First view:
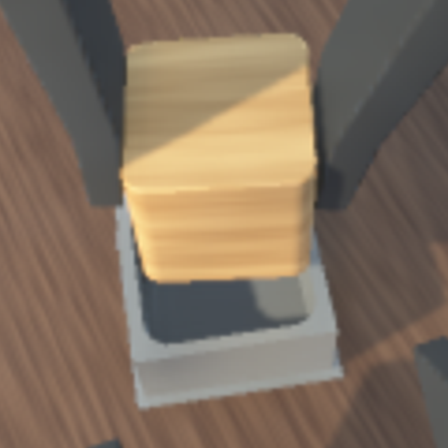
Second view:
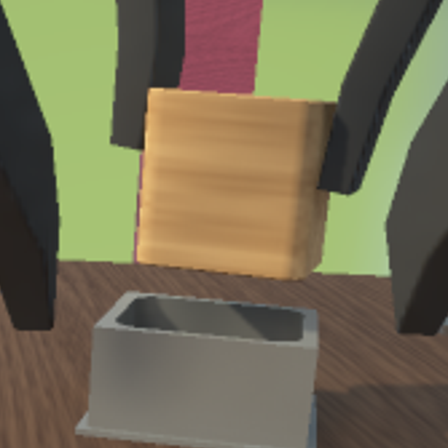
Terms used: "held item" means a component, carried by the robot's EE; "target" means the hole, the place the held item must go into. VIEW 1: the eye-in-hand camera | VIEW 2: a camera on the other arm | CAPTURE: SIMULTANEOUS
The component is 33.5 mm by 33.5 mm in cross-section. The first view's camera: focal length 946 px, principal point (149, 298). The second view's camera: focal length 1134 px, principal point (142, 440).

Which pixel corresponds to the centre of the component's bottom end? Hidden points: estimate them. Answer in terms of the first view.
(224, 209)
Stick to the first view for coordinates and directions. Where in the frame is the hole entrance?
(219, 259)
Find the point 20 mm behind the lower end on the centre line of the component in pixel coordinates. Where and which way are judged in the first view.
(220, 152)
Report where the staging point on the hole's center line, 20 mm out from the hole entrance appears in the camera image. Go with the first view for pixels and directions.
(214, 208)
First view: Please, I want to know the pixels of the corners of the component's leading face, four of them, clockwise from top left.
(147, 149), (299, 140), (309, 274), (145, 281)
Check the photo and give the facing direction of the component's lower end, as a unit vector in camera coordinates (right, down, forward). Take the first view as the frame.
[0.11, 0.46, 0.88]
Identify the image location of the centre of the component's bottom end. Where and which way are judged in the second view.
(232, 263)
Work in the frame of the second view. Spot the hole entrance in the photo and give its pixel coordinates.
(213, 317)
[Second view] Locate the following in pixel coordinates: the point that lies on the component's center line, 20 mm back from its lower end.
(241, 163)
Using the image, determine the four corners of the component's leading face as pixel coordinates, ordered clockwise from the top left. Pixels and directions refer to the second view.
(133, 263), (174, 246), (321, 262), (300, 282)
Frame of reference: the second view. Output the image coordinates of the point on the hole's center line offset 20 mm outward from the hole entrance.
(222, 218)
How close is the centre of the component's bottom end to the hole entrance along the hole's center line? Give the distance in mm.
10.6 mm
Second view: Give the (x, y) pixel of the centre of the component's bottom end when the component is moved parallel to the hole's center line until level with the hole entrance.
(227, 313)
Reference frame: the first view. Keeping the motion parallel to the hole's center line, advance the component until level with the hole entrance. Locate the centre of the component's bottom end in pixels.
(226, 235)
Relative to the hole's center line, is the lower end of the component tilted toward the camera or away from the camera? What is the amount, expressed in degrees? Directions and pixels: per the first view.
0.0 deg
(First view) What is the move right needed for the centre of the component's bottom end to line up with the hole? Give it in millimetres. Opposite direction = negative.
-1.9
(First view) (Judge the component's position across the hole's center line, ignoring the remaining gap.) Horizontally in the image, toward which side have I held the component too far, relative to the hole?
The right.
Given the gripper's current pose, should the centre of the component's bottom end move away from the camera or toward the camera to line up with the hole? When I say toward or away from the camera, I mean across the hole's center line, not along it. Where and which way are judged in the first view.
toward
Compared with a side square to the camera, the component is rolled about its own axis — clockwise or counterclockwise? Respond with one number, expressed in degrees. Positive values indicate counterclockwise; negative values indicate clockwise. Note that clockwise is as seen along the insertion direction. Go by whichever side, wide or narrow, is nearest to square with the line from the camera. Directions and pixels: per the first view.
-2.4
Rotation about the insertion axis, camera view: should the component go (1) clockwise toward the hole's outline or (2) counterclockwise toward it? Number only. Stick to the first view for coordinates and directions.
2
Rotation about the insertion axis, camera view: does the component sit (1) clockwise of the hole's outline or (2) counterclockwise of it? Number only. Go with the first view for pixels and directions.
1
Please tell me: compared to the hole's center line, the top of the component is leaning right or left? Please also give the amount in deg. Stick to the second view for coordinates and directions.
0.0 deg
